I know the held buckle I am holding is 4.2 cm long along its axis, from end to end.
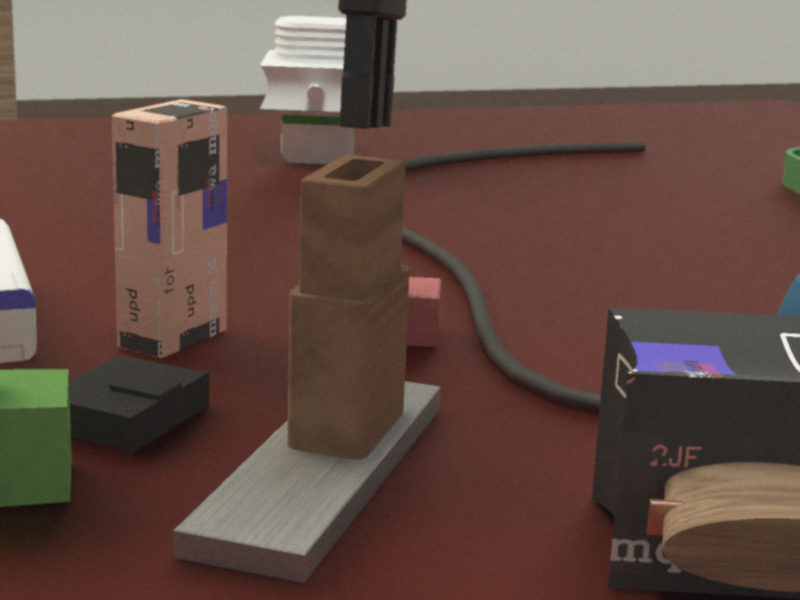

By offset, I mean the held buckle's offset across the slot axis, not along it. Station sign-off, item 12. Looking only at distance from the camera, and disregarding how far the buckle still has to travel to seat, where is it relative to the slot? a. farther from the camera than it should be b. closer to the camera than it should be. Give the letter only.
a

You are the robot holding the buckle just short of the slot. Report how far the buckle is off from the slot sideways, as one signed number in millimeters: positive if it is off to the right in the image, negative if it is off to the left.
+2.1 mm

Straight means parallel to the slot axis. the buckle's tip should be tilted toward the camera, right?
no

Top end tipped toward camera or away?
away

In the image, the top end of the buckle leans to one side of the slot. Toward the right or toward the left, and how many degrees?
Toward the right, 2°

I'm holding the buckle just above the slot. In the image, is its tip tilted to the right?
No
